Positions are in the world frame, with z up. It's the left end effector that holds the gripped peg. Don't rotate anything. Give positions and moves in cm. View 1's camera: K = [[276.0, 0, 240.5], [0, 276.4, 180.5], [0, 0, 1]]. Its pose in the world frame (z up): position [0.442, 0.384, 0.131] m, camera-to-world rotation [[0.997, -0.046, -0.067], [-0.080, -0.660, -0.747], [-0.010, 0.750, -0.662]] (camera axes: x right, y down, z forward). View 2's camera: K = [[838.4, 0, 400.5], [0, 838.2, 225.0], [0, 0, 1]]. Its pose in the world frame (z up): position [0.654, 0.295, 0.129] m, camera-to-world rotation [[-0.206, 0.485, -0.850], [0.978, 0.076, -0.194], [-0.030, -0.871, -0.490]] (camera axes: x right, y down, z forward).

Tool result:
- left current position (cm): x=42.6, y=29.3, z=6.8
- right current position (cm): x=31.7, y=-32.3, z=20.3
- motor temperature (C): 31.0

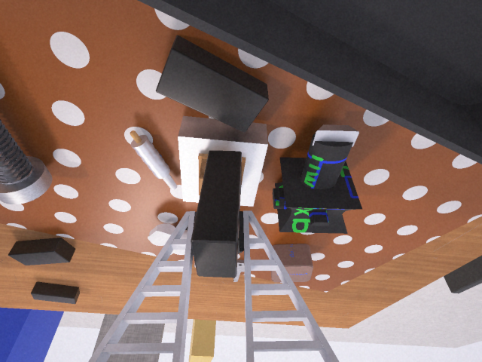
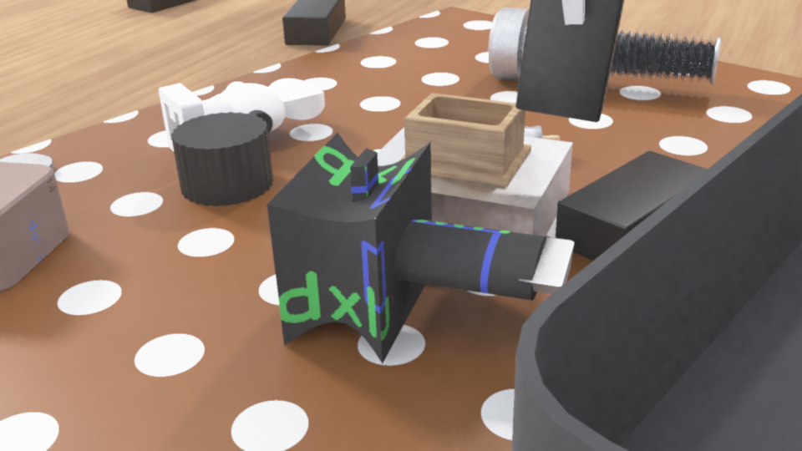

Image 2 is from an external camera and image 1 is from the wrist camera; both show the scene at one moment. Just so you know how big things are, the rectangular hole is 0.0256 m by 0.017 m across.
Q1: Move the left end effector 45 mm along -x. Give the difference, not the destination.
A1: x=-4.5, y=0.0, z=0.0
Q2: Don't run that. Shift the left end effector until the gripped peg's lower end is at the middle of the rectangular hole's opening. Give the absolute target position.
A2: x=41.8, y=26.5, z=6.3
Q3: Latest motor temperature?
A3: 31.0 C
